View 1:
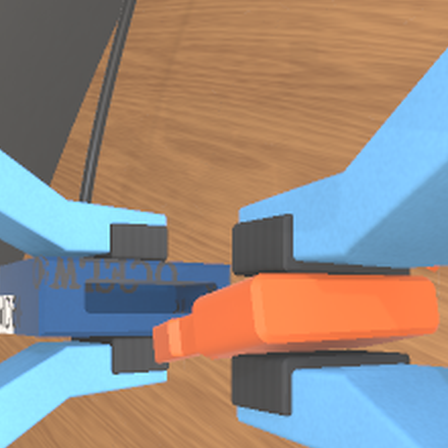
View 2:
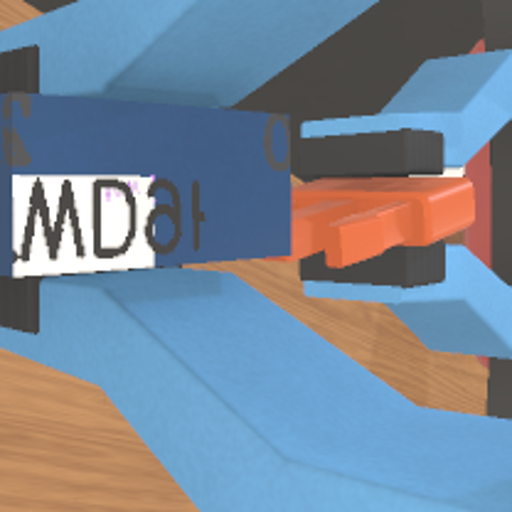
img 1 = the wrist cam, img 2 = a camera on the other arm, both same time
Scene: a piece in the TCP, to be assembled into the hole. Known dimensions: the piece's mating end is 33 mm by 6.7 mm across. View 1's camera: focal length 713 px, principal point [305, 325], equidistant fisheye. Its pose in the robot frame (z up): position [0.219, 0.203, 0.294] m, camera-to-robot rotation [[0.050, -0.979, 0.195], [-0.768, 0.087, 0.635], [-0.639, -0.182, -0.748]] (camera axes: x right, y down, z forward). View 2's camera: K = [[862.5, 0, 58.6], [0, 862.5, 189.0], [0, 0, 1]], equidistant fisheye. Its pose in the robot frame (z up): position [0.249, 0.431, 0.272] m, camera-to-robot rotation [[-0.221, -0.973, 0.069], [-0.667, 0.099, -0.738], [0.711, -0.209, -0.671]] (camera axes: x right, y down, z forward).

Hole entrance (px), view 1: [153, 296]
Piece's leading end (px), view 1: [222, 341]
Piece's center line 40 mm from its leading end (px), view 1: [358, 305]
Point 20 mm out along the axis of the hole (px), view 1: [196, 295]
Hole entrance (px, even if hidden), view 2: [152, 187]
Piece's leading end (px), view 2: [270, 242]
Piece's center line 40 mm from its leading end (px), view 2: [396, 200]
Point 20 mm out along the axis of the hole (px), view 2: [245, 187]
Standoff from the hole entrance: 28 mm
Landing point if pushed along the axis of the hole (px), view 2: [146, 250]
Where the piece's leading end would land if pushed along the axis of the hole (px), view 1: [159, 337]
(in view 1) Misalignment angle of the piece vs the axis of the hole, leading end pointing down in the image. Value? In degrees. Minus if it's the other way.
10
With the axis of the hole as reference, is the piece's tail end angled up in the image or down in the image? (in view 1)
Up
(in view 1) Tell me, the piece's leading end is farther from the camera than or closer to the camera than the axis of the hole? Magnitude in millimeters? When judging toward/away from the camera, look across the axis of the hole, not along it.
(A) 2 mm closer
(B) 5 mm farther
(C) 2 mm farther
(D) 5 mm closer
C
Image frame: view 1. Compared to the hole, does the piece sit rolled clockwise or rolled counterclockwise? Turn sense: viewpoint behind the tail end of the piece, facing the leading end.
Counterclockwise
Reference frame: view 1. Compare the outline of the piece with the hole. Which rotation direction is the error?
Counterclockwise
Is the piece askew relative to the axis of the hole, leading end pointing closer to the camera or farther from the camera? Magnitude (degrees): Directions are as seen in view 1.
0°
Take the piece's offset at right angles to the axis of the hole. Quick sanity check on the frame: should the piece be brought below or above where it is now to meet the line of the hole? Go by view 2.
Above
